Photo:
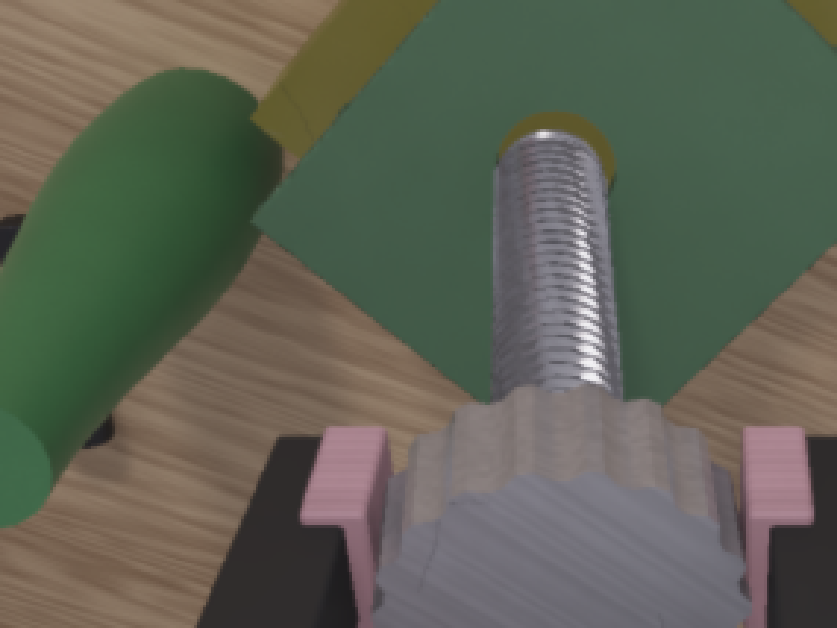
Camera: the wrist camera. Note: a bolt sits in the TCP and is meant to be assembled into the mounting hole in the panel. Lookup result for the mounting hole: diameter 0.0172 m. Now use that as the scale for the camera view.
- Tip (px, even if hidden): (550, 177)
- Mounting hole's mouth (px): (556, 169)
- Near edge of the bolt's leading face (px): (555, 132)
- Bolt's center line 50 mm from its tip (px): (556, 391)
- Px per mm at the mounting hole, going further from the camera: 6.7
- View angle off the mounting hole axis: 19°
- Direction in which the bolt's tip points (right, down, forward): [-0.08, -0.66, 0.75]
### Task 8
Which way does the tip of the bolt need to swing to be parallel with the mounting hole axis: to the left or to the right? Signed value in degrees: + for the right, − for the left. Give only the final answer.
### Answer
+4
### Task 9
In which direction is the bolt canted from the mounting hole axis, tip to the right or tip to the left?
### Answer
Left
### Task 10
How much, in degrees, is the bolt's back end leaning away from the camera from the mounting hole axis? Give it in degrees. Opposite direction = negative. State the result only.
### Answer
+10
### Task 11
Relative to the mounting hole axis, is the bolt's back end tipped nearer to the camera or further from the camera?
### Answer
Further
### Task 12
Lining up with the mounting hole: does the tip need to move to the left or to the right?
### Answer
Right
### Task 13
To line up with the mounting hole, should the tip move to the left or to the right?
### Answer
Right
